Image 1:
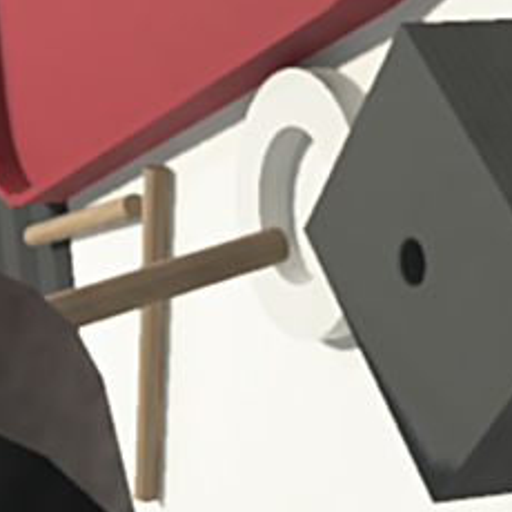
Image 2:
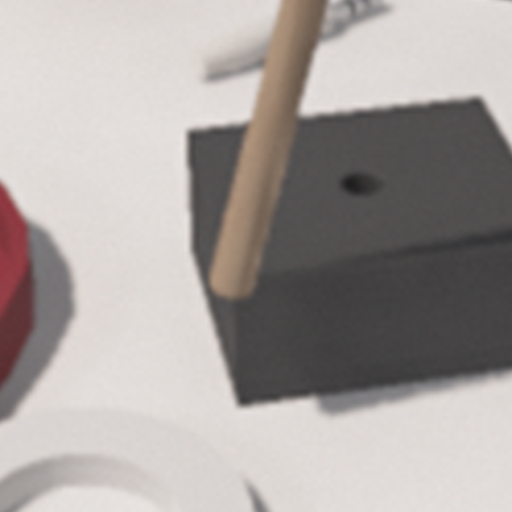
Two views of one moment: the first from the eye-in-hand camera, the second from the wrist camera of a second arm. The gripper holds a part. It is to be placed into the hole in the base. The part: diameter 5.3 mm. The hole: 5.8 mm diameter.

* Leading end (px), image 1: (277, 244)
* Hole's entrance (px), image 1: (411, 262)
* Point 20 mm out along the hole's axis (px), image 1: (256, 276)
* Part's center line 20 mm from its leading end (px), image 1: (155, 283)
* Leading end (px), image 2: (231, 284)
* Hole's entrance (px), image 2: (362, 182)
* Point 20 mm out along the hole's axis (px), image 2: (364, 51)
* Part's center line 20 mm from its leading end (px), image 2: (267, 146)
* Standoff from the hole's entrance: 1.9 mm
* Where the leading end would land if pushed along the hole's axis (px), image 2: (231, 297)
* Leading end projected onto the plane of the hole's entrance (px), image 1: (290, 243)

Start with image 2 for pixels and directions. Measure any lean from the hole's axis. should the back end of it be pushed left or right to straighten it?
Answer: left

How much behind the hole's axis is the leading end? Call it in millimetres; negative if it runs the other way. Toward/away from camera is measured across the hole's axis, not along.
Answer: -25.8

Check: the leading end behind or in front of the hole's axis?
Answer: In front

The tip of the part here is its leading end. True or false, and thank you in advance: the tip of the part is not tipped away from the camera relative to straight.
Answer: True

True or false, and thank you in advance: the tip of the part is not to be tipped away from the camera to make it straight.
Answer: False

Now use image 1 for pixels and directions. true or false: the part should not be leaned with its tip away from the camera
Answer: true

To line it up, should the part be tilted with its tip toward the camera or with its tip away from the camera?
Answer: Tilt it 8° with its tip toward the camera.
